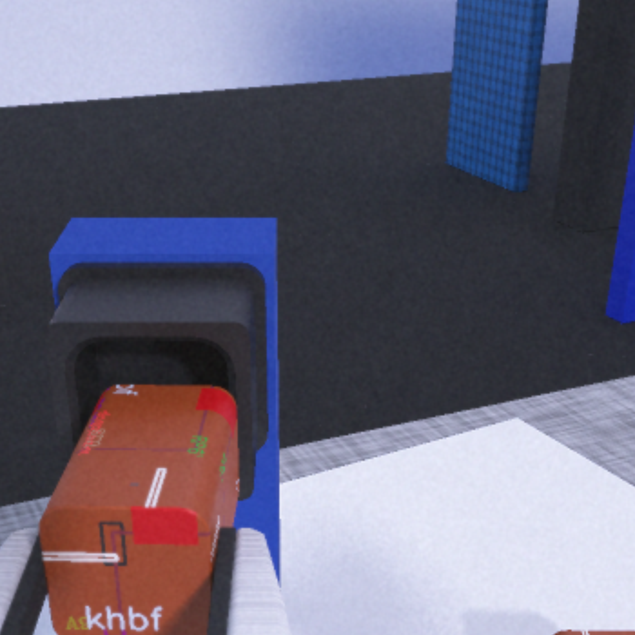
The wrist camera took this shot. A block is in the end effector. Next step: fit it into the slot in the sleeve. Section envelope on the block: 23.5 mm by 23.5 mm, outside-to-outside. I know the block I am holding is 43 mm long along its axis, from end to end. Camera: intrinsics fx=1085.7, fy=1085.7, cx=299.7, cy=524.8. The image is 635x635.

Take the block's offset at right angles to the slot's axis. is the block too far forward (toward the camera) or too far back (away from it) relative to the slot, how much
too far back, 3.8 mm

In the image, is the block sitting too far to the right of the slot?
Yes

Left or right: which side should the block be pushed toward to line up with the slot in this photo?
left

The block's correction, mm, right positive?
-4.2 mm

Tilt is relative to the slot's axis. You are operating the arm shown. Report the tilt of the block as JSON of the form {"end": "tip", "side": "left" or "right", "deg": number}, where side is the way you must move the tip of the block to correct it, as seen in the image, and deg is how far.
{"end": "tip", "side": "left", "deg": 2.4}
